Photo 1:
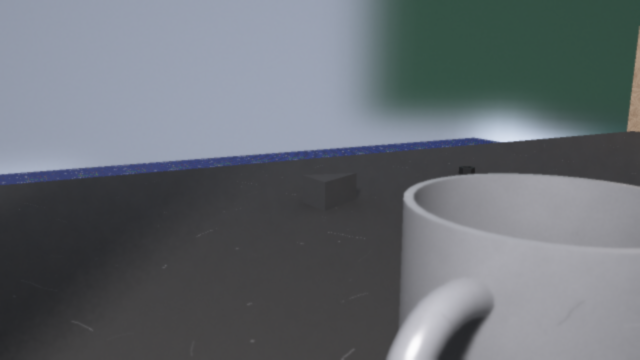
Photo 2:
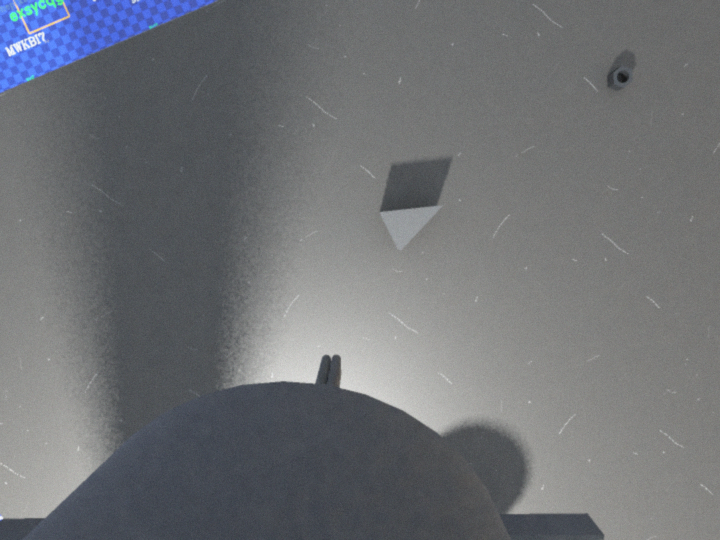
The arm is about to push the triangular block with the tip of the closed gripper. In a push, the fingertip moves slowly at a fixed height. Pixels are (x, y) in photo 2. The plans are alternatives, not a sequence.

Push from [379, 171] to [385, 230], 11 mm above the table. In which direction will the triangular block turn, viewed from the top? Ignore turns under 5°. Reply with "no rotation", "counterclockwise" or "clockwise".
counterclockwise

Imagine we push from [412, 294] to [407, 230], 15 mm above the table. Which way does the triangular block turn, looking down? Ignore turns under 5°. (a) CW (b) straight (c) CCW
a

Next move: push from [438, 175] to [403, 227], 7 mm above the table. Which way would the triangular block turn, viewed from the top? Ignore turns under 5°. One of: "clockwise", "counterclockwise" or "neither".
clockwise

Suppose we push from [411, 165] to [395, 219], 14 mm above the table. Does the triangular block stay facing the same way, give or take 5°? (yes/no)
no

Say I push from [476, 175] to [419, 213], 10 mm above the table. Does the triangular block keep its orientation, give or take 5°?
No

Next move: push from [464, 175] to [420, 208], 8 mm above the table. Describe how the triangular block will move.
It slides, and turns clockwise by about 10° (seen from above).

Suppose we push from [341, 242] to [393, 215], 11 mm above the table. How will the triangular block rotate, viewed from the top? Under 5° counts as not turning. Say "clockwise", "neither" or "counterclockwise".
clockwise

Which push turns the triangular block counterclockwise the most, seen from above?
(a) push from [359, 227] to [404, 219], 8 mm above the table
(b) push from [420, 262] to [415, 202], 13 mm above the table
(b)
